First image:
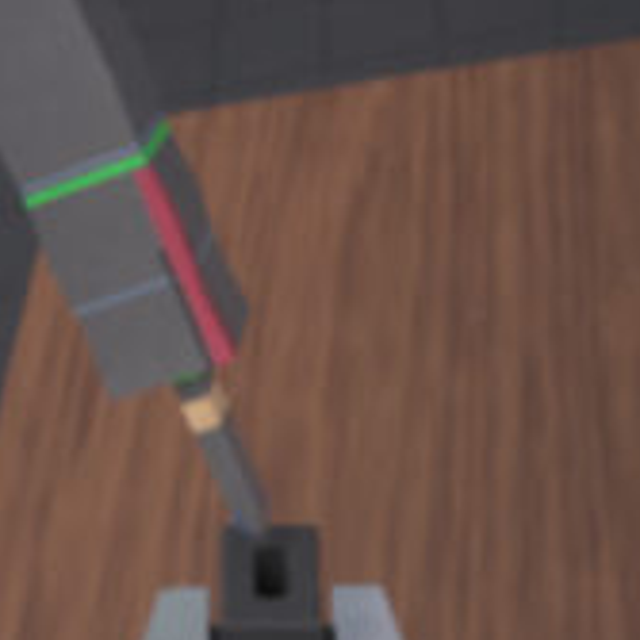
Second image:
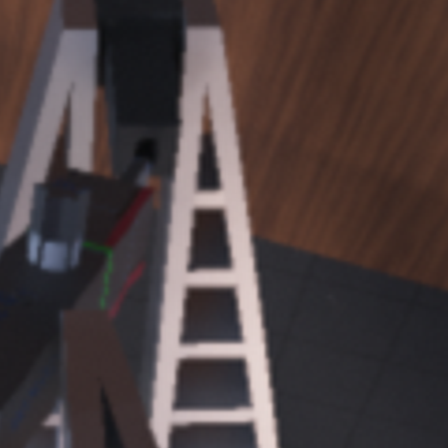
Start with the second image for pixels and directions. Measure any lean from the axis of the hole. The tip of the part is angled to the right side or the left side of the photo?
It is angled to the right side.

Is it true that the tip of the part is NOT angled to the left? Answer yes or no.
yes

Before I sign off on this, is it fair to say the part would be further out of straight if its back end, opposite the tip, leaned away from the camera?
No

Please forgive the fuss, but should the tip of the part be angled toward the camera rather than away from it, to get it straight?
Yes

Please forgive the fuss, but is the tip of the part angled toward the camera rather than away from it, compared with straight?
No

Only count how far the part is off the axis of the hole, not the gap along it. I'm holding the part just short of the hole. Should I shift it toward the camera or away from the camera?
I should shift it away from the camera.
